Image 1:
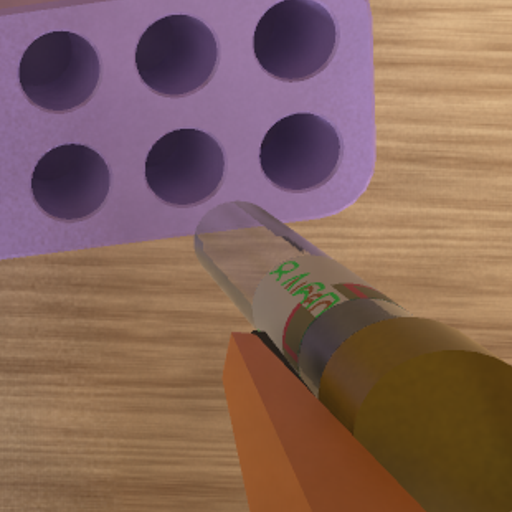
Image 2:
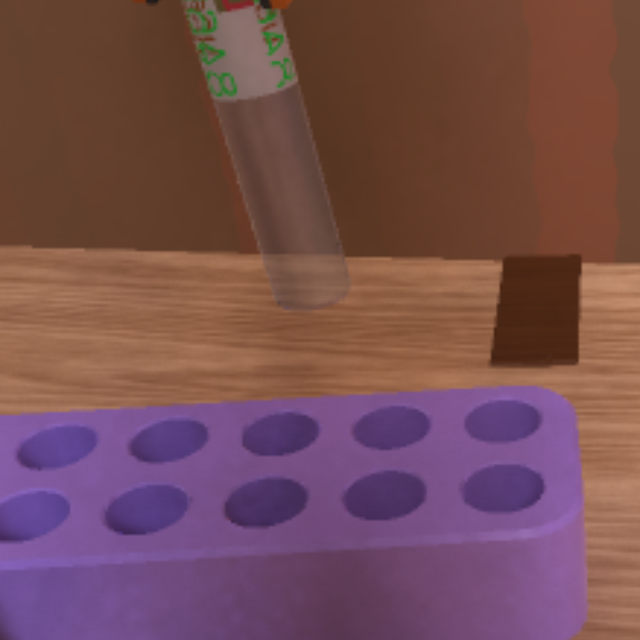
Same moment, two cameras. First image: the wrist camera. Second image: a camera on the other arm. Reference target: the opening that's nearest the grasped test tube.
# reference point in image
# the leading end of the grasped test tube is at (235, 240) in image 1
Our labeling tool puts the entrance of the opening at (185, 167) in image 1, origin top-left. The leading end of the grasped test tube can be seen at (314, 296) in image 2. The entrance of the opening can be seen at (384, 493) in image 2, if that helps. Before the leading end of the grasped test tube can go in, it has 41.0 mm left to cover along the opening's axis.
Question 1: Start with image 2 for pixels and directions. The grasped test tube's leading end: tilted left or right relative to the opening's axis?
right
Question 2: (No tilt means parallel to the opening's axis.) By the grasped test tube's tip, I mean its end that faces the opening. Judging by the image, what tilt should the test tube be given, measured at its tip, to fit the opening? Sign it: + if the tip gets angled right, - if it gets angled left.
-3.8°
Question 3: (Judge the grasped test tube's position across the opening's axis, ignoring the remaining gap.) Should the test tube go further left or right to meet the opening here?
right
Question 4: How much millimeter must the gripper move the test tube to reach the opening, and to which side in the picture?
5.1 mm to the right
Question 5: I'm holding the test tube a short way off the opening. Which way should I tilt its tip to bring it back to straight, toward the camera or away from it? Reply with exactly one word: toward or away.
away
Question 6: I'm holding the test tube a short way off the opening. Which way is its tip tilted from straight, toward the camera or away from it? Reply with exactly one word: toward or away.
toward
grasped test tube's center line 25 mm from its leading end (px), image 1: (288, 289)
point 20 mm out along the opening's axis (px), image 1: (221, 197)
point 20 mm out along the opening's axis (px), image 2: (367, 403)
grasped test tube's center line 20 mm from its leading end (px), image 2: (279, 172)
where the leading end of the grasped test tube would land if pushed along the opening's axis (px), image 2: (357, 493)
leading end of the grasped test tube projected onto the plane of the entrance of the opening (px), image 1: (159, 169)
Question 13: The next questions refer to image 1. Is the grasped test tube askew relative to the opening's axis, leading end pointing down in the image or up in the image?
down
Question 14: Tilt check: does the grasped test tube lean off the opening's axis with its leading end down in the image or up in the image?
down
